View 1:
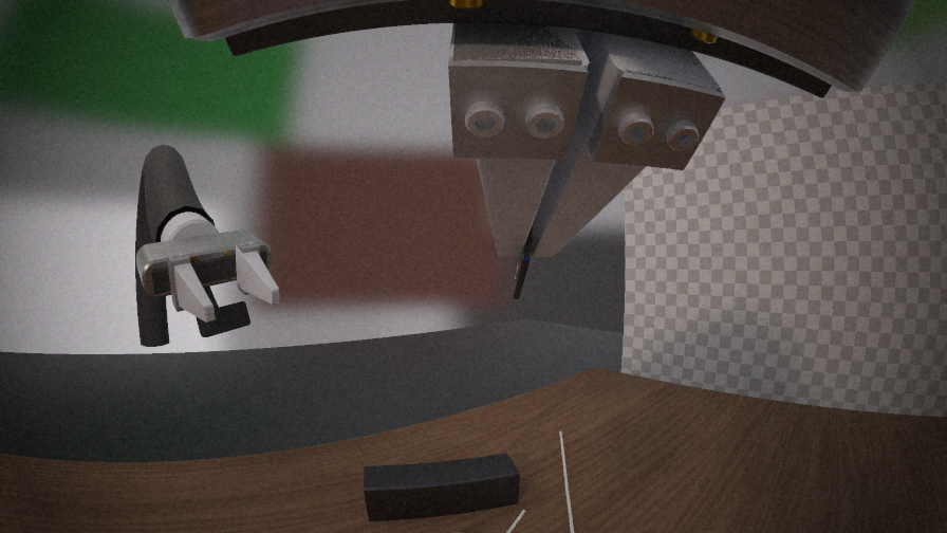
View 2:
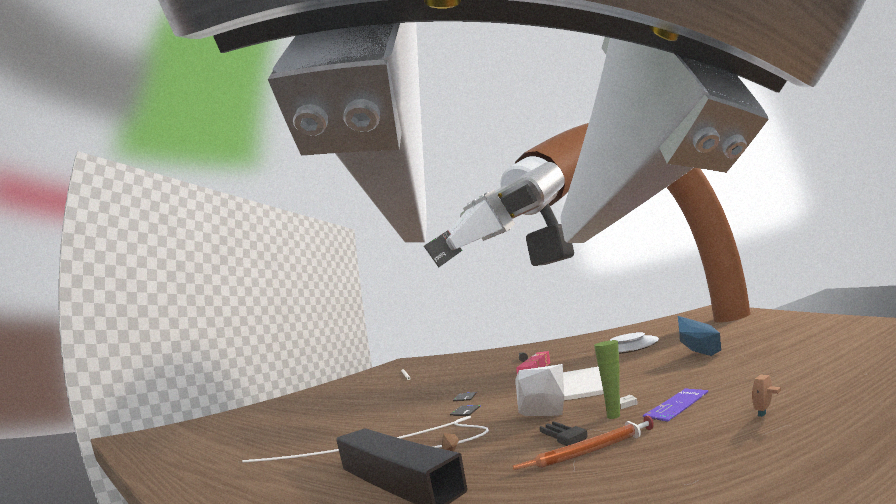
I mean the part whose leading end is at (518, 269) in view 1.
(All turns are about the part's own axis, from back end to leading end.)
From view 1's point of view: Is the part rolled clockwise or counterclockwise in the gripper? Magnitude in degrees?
clockwise, 7.3°
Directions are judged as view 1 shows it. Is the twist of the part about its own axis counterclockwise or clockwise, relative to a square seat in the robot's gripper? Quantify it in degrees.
clockwise, 7.3°
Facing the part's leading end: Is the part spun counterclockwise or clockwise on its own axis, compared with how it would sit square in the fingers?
counterclockwise
